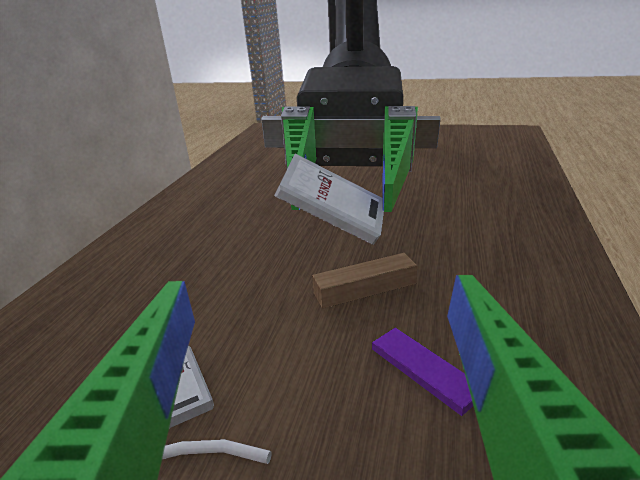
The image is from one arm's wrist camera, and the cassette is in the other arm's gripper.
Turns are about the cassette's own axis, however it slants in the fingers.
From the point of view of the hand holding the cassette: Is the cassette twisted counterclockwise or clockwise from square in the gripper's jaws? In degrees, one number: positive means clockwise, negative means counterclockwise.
-28
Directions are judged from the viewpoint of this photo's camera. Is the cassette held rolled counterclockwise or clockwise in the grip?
clockwise
